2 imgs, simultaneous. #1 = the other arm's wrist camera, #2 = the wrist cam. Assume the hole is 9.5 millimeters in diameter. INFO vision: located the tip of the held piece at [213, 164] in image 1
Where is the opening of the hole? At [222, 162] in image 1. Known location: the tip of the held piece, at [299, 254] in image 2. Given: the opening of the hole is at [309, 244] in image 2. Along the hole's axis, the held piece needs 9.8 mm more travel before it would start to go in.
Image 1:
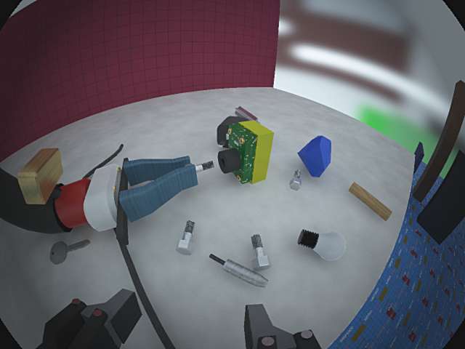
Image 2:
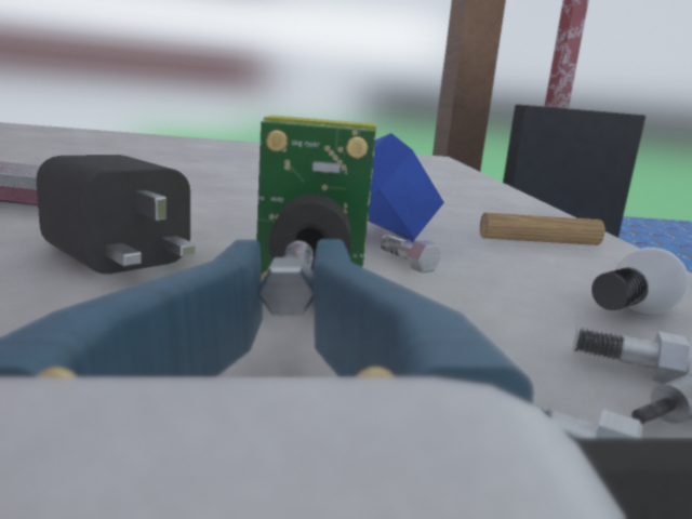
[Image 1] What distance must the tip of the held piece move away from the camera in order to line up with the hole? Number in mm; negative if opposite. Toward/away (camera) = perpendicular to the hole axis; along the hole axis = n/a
-2.2

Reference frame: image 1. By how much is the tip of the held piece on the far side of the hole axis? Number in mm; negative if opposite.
2.2
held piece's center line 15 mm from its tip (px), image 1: [199, 167]
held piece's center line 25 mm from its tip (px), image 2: [288, 286]
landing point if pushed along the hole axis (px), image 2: [301, 245]
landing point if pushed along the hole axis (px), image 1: [221, 161]

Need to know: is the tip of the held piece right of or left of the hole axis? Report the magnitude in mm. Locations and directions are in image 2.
left, 2.2 mm

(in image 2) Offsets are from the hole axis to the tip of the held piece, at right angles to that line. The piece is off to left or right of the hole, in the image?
Left
